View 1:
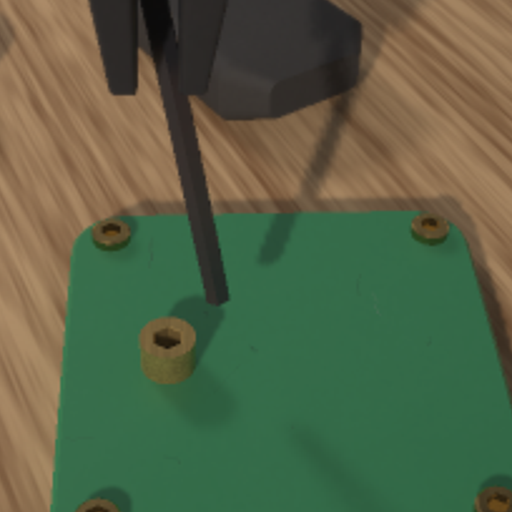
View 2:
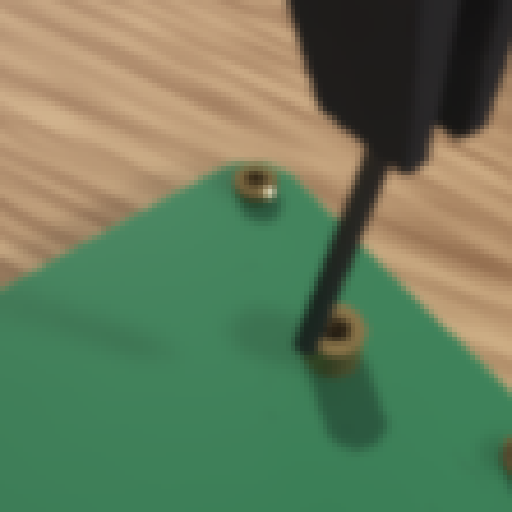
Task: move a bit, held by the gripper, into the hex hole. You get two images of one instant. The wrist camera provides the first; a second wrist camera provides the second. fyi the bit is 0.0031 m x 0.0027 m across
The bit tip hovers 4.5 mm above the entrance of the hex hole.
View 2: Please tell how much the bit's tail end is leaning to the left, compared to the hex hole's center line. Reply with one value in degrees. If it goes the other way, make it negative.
-9
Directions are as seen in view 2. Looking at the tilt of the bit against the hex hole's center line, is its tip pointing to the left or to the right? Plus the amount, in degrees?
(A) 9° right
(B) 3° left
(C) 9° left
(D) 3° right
C
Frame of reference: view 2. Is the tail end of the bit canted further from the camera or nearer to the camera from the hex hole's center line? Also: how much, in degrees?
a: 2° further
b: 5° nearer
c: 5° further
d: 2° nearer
c
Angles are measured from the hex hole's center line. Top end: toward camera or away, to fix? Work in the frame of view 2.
toward
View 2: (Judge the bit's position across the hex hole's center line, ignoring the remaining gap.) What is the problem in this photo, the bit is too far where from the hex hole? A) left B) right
A
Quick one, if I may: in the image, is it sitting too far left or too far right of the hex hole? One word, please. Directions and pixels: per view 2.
left
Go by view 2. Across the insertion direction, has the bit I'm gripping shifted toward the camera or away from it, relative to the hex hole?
It has shifted toward the camera.
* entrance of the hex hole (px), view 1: [167, 337]
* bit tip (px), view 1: [218, 298]
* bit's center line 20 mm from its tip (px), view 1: [189, 161]
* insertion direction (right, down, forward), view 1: [0.03, 0.75, 0.67]
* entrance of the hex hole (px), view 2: [335, 329]
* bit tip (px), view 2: [305, 346]
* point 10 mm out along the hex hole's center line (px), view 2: [343, 275]
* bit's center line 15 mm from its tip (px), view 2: [340, 255]
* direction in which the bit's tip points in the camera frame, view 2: [-0.28, 0.59, 0.76]
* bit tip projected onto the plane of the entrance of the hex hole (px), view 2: [303, 369]
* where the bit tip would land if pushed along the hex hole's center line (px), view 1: [217, 325]
